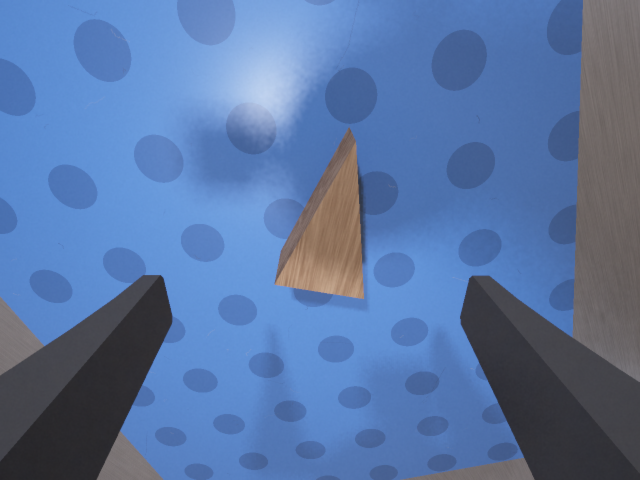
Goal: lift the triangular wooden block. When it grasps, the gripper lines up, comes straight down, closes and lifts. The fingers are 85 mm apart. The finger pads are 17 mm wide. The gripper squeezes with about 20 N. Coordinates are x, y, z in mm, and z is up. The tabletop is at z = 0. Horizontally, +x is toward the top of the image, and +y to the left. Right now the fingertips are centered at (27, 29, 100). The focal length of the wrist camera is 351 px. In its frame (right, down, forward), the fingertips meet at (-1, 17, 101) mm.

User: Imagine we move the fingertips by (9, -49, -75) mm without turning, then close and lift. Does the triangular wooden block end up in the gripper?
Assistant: No
